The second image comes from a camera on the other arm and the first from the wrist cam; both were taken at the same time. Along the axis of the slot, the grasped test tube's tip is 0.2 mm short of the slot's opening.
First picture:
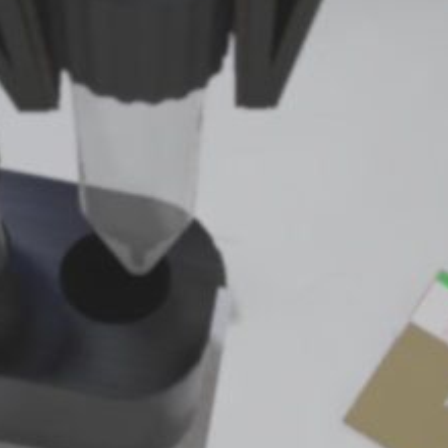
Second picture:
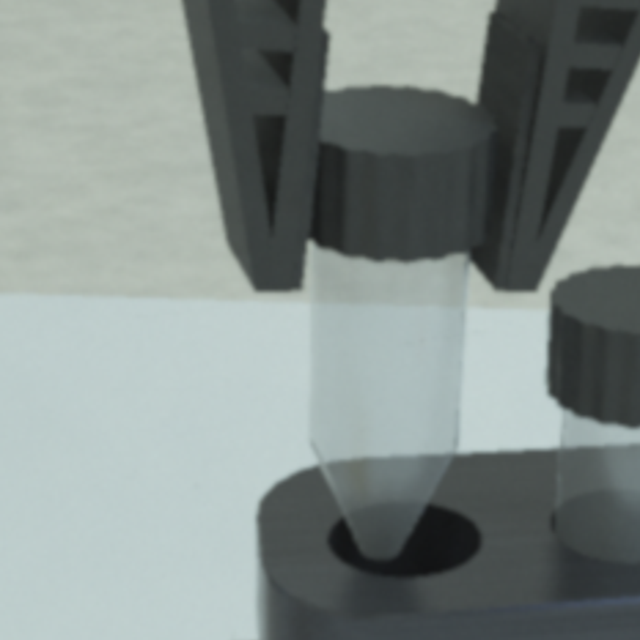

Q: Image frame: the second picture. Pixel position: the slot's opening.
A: (405, 538)
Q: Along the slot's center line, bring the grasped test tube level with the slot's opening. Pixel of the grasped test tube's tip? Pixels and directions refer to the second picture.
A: (380, 552)
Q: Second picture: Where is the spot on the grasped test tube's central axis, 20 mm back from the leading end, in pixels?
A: (387, 361)
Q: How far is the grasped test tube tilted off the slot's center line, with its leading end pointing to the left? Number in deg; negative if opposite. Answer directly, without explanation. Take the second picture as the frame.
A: 1
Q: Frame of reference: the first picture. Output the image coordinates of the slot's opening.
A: (115, 275)
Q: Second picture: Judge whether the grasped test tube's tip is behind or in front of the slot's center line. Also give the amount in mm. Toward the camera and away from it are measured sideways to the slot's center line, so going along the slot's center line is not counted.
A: 2.6 mm in front
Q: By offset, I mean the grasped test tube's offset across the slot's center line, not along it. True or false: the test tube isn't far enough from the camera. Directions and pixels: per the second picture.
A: True
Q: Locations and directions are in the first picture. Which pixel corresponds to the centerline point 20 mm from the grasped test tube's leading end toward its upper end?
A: (138, 148)
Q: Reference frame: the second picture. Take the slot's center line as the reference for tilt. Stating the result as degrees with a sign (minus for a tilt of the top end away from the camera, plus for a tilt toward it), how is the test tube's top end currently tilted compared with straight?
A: +3°
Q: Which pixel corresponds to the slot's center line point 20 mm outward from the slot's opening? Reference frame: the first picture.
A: (111, 170)
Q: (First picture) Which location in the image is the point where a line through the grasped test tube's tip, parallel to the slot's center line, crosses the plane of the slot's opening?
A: (138, 264)
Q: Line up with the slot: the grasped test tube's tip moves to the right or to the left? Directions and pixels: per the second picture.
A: right
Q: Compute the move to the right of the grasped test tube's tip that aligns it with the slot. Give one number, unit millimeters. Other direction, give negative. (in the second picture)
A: 2.3
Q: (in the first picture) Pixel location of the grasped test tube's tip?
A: (138, 263)
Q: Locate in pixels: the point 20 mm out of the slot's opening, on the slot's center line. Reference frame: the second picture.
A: (408, 347)
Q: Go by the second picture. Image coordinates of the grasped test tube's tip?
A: (380, 549)
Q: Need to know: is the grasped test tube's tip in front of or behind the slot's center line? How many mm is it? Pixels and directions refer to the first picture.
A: 1.7 mm behind
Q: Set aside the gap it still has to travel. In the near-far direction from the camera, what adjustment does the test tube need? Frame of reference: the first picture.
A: Move it nearer the camera.
